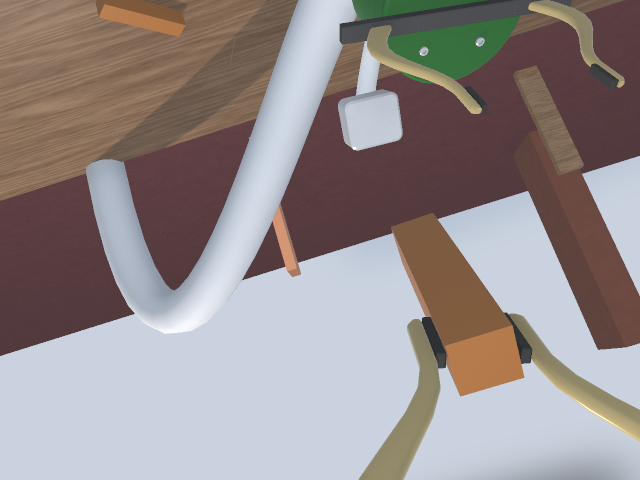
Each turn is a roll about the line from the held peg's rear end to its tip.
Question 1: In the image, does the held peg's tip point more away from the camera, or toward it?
away

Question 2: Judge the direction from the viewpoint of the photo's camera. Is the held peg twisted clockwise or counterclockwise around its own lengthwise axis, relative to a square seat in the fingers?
counterclockwise
